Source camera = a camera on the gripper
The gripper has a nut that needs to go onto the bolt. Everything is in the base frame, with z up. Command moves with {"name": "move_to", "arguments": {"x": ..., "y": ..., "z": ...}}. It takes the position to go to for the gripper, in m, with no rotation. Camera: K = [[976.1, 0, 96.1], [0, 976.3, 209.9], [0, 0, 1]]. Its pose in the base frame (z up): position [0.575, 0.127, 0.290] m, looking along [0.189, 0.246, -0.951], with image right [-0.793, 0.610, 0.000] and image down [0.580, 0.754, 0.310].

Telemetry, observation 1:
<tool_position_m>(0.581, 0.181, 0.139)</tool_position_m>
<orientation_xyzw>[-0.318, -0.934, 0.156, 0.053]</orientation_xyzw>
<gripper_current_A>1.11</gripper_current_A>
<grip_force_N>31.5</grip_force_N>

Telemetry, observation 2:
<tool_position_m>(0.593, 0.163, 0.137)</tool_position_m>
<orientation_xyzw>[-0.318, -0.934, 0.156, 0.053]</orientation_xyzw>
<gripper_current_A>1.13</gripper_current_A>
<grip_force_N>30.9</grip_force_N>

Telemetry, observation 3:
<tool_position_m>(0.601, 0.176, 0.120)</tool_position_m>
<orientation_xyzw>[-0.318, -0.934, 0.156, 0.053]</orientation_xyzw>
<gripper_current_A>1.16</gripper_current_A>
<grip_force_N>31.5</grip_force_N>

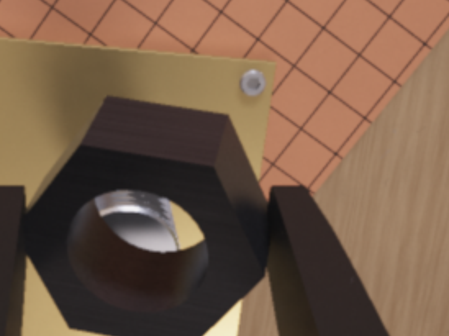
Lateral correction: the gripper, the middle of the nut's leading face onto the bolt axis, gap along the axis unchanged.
{"name": "move_to", "arguments": {"x": 0.616, "y": 0.187, "z": 0.120}}
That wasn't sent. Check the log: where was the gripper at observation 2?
(0.593, 0.163, 0.137)
